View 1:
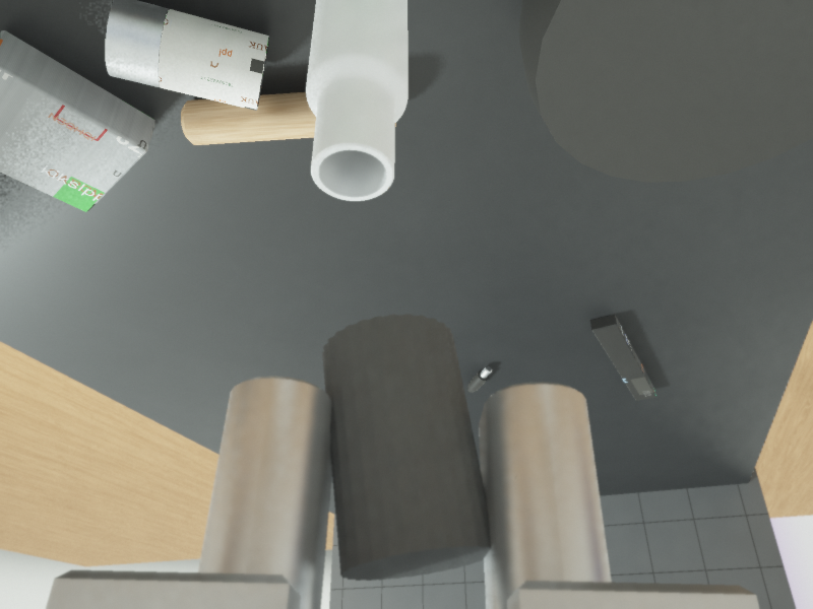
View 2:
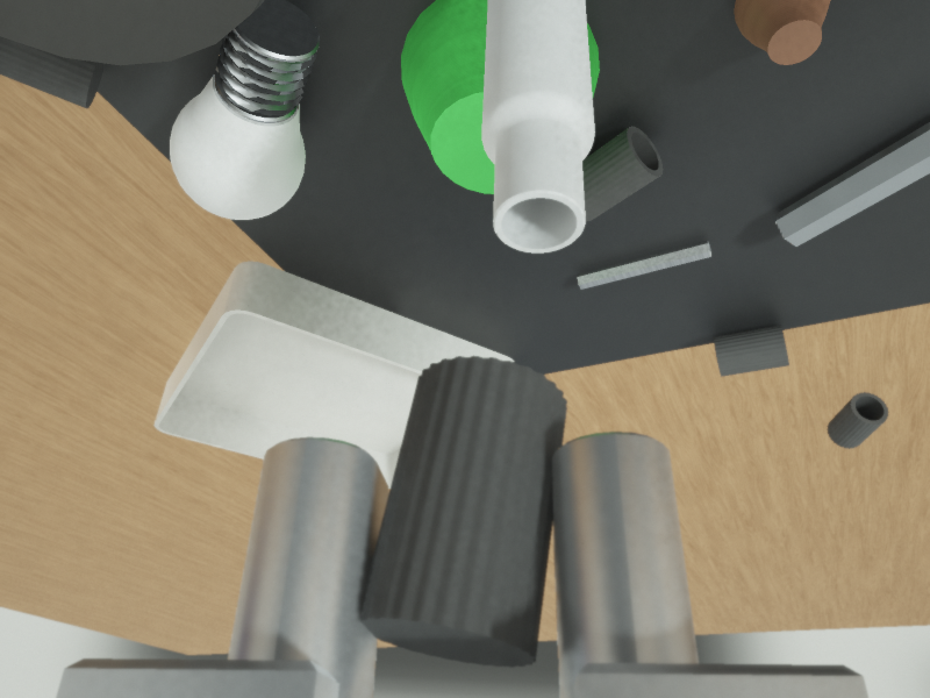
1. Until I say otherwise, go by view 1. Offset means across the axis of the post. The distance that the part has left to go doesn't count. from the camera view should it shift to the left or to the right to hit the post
to the left

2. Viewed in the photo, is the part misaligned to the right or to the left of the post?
Right

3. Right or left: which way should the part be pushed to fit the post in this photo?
It should be pushed to the left.

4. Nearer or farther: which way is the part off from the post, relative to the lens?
Farther

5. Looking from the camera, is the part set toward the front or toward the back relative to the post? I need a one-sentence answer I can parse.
It is set toward the back.

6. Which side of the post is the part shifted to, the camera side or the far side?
The far side, 2.4 mm.

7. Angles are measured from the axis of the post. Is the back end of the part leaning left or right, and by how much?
Right, 8°

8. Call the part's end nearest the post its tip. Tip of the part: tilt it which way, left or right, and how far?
8° to the right
